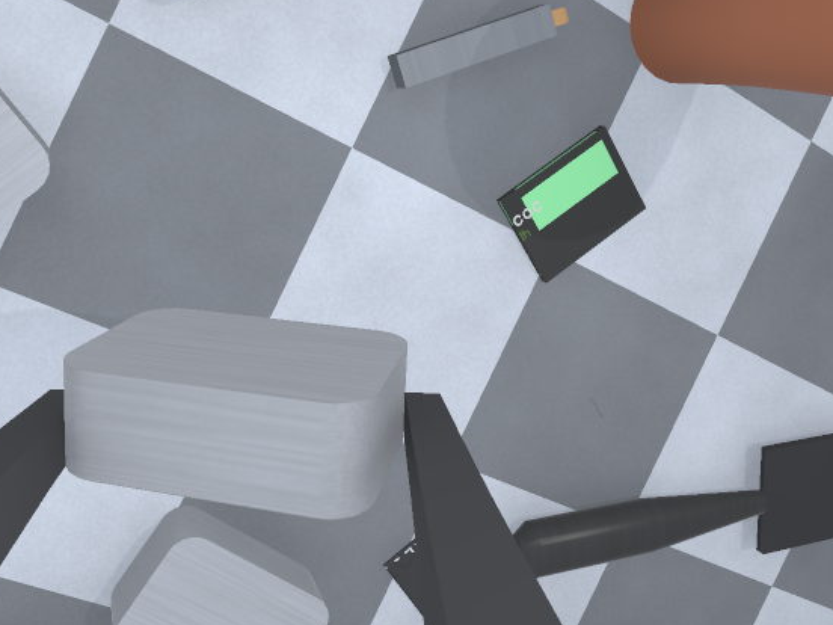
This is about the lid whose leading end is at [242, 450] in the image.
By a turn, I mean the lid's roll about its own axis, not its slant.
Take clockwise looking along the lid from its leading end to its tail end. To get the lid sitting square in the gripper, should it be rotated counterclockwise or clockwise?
Clockwise
